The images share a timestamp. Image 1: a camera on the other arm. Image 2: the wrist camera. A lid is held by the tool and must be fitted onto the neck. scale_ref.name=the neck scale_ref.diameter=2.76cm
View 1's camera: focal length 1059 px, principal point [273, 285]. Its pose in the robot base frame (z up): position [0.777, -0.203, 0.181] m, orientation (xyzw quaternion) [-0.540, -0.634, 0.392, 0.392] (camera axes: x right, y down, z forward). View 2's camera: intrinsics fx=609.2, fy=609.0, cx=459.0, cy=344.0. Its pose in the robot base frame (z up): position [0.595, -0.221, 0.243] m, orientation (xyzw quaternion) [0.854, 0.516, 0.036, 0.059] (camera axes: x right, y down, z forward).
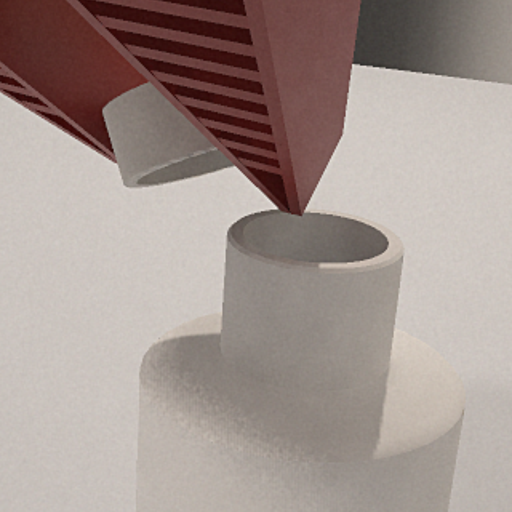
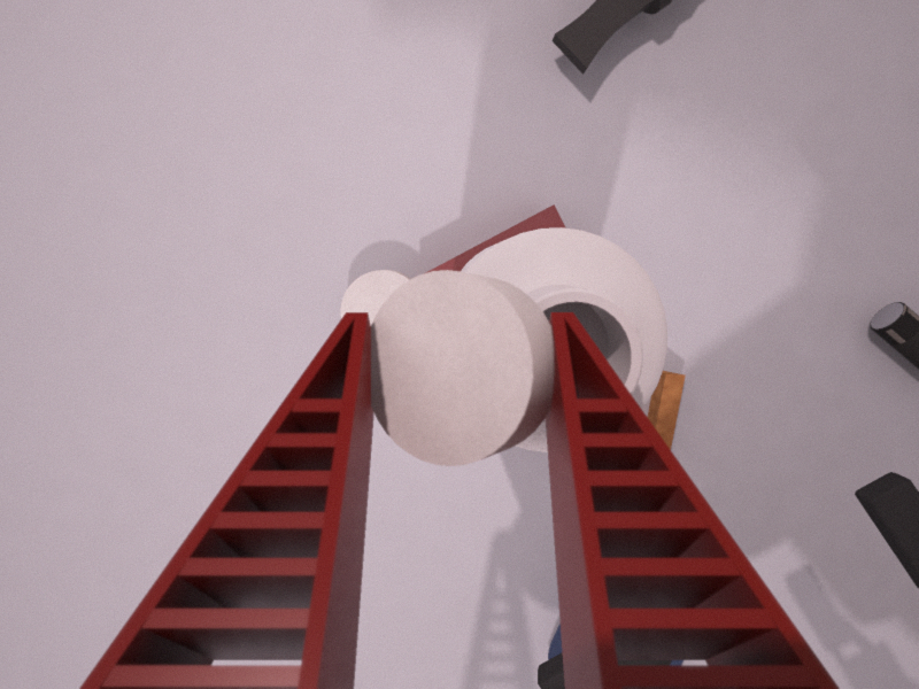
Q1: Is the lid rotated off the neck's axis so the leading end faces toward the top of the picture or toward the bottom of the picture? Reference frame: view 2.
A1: down

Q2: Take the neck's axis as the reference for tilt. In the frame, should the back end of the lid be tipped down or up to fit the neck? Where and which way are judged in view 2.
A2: down

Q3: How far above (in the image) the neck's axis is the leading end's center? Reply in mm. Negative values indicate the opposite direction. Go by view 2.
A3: 0.3

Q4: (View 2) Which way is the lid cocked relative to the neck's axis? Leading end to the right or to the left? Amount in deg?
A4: 29 degrees right

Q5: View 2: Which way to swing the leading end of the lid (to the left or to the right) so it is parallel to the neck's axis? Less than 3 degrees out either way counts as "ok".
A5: left

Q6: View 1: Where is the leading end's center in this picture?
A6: [220, 159]

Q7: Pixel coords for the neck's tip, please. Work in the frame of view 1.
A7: [315, 236]

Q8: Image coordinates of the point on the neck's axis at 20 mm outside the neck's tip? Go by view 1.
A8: [327, 109]

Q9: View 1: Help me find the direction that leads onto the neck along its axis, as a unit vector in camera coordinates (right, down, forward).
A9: [-0.07, 0.92, 0.39]

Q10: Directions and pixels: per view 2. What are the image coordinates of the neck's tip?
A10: [573, 359]

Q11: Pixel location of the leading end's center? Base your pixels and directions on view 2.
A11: [476, 365]

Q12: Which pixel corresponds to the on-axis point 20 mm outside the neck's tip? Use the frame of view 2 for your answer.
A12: [596, 379]

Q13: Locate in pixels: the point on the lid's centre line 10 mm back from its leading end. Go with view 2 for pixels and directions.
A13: [448, 367]

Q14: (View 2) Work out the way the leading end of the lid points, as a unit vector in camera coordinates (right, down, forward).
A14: [0.49, -0.01, 0.87]

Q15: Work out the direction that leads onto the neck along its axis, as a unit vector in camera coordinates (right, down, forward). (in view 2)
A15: [0.00, -0.14, 0.99]

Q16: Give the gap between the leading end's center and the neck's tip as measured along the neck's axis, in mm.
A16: 8.0

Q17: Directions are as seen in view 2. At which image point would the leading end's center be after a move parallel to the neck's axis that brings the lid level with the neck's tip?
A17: [474, 358]

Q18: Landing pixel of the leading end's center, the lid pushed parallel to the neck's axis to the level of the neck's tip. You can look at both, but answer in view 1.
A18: [217, 206]

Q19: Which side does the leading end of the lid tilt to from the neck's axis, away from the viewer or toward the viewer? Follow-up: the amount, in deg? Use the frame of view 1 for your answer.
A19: 22 degrees toward

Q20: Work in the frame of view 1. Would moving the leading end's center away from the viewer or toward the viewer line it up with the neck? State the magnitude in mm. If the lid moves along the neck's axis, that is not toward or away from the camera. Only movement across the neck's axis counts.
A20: 10.7 mm toward

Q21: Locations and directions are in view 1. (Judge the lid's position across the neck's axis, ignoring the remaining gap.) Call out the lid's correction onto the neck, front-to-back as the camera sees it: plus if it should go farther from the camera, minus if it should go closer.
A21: -10.7 mm

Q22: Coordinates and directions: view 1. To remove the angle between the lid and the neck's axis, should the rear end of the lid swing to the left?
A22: no

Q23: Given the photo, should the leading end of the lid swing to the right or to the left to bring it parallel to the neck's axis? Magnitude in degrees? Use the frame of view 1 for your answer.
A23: 20 degrees left
